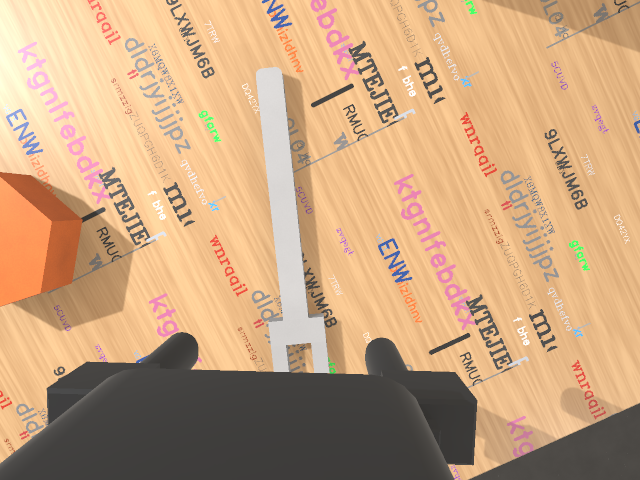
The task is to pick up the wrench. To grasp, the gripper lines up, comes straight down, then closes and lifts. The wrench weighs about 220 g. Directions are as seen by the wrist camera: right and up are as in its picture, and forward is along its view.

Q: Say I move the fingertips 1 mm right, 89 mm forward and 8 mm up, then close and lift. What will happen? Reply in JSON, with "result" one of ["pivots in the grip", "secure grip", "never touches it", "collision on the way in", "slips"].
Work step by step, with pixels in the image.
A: Open fingertips: (243, 300) and (351, 303)
Their height above the table: 4 mm
Way in: clear.
The fingers overlap it by 5 mm from their tips.
Width at the pads: 15 mm
Once gripped, the pads press on it about 10° from head-on.
Weight: about 220 g
Center of mass: (287, 239), 38 mm horizontally from the middle of where it's gripped
The pads can hold that.
Answer: {"result": "secure grip"}
